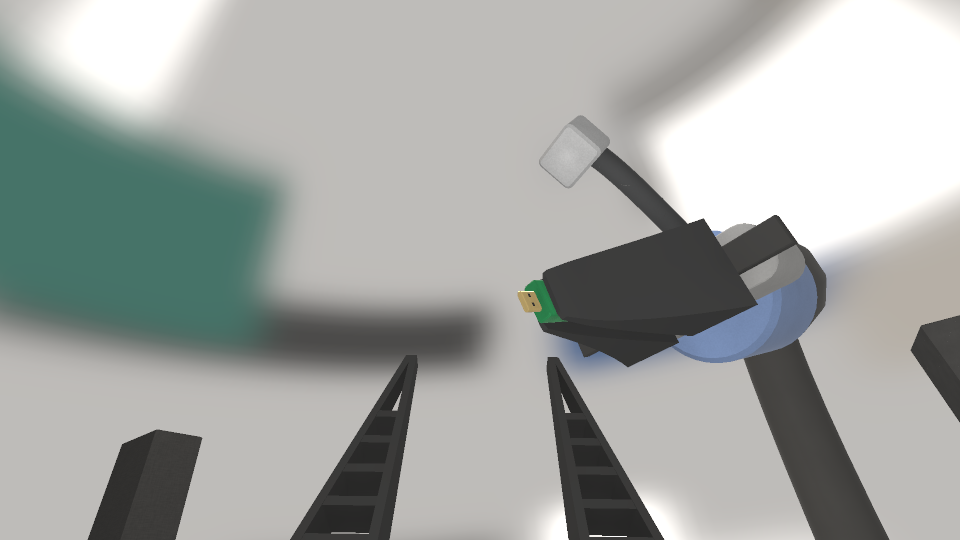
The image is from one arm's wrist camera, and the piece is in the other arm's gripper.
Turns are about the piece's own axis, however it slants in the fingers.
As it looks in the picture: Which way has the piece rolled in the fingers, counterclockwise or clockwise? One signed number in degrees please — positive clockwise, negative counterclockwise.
-4
